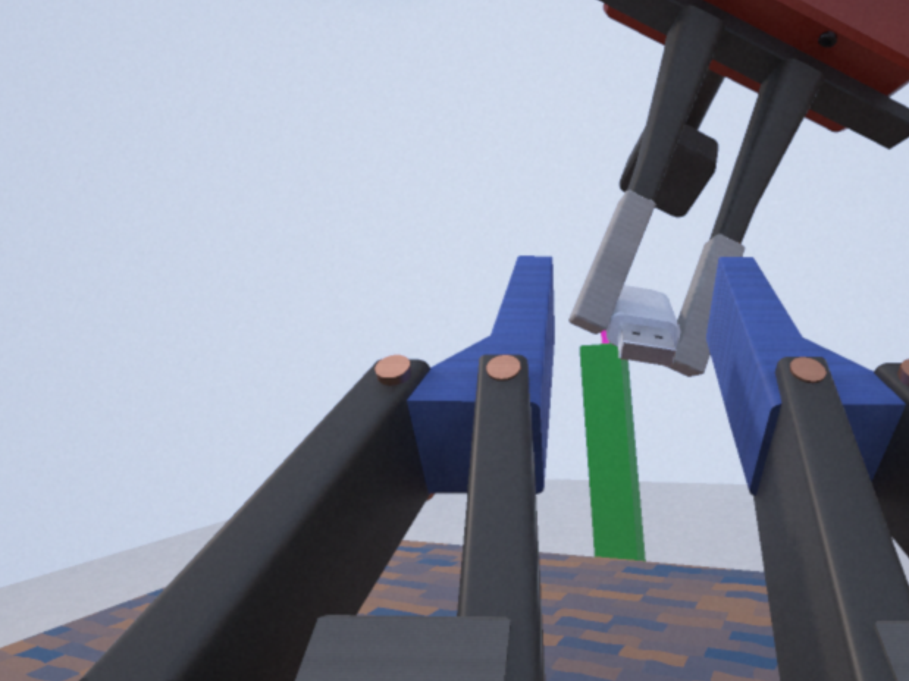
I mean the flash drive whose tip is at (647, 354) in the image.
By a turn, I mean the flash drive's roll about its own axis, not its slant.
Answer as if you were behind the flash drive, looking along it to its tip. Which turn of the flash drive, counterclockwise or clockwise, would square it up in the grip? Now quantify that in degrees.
16° counterclockwise
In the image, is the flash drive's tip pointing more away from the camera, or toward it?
Toward
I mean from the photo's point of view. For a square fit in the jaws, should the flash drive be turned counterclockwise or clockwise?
Clockwise
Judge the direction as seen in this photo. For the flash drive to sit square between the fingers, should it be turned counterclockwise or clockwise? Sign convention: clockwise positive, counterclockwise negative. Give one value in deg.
16
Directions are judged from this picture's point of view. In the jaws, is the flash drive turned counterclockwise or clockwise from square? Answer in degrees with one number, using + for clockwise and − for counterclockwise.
-16
